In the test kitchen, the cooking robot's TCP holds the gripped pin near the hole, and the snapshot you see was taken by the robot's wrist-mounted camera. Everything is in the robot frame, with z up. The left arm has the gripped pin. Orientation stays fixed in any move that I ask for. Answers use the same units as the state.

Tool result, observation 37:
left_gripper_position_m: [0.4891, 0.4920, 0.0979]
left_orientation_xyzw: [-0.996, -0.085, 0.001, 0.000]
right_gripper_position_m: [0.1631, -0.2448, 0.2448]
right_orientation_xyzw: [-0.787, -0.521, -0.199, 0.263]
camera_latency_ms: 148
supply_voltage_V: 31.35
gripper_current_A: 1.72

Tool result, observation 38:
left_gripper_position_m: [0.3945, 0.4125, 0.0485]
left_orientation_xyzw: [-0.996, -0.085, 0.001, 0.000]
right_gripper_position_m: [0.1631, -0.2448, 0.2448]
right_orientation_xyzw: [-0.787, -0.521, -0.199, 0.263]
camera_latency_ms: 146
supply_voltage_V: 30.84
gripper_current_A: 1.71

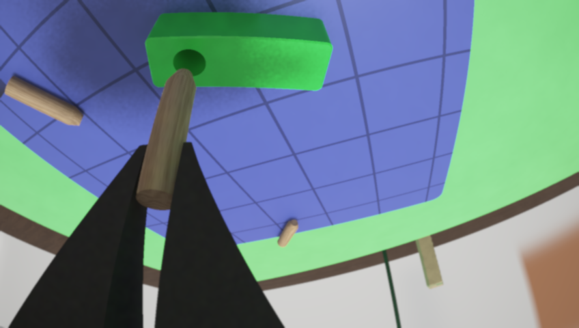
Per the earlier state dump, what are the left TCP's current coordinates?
[0.3945, 0.4125, 0.0485]
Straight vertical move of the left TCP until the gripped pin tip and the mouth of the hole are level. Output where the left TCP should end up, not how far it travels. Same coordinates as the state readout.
[0.3945, 0.4125, 0.0397]
